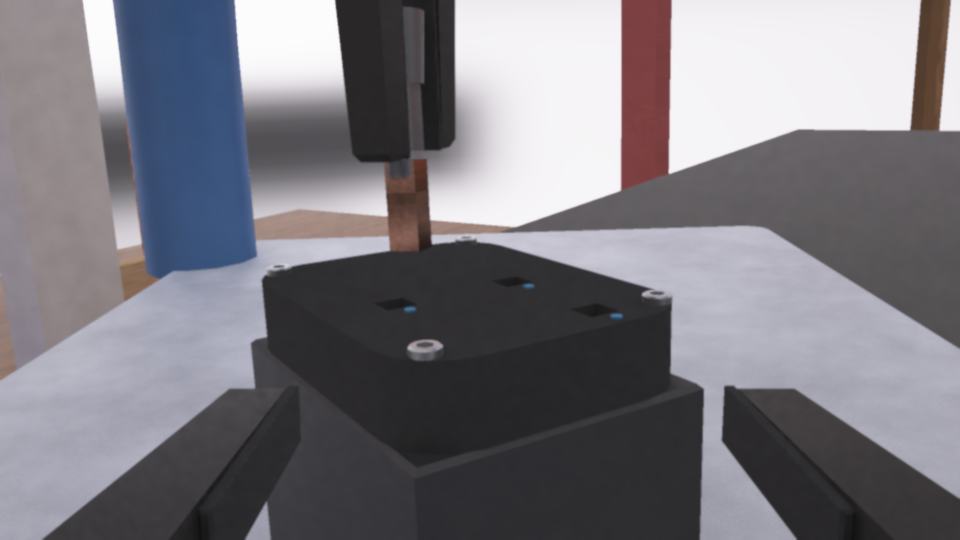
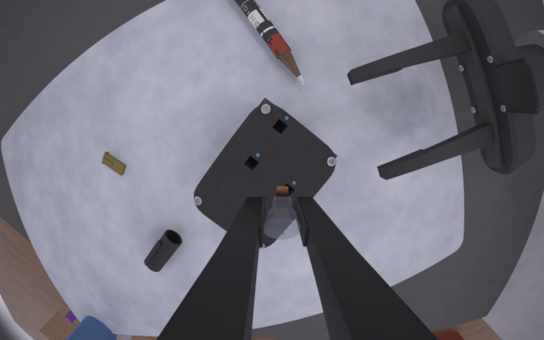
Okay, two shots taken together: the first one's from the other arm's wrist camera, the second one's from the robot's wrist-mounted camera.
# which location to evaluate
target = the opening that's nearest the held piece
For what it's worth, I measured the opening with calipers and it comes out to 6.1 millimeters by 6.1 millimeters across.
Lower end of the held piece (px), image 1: [411, 249]
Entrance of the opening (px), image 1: [395, 303]
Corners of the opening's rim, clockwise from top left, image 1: [372, 303], [402, 297], [417, 304], [387, 310]
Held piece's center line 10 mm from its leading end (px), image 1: [407, 194]
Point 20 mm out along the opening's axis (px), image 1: [388, 195]
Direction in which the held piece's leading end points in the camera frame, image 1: [0.05, 0.98, 0.17]
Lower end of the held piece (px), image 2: [282, 191]
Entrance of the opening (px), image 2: [287, 190]
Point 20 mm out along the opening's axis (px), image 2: [290, 202]
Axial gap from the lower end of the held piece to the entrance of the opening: 9.5 mm
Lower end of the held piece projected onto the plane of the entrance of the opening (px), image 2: [281, 186]
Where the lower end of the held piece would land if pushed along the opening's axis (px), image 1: [414, 299]

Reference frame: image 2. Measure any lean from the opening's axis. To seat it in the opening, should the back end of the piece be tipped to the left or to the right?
right

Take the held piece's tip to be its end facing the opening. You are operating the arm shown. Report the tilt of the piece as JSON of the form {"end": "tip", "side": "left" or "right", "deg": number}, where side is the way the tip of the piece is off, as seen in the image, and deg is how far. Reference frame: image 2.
{"end": "tip", "side": "right", "deg": 3}

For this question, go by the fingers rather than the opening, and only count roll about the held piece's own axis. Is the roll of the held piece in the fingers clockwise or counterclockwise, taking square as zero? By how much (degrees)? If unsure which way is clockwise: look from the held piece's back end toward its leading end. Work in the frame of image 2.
0°

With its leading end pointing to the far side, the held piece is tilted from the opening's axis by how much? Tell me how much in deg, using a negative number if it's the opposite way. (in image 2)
-1

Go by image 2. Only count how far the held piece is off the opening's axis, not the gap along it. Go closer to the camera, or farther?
Farther.

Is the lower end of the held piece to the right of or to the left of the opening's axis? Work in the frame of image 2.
Left

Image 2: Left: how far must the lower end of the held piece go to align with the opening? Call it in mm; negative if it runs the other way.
-2.9

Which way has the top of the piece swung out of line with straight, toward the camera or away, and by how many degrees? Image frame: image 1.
Away from the camera, 3°

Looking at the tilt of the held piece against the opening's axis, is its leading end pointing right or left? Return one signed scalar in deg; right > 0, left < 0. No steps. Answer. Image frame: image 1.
0

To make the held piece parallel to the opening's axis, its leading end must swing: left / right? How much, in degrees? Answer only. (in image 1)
0°
